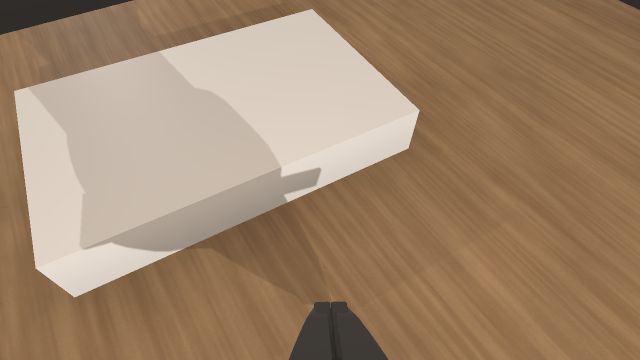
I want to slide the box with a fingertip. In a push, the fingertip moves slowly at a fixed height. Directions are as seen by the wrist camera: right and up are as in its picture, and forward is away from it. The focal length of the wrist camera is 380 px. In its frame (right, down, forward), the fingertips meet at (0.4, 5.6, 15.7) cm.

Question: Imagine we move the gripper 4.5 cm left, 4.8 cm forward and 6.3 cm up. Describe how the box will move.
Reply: It slides along with almost no turn.

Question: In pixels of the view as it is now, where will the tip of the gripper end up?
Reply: (245, 166)
